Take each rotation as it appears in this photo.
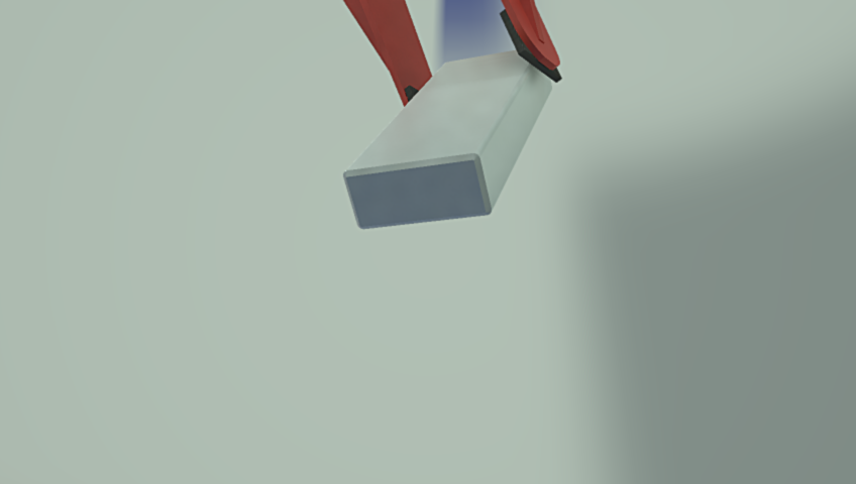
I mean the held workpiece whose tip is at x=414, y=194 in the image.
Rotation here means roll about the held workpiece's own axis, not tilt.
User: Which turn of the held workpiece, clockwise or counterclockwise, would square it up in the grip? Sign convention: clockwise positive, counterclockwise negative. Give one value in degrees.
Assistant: -26.7
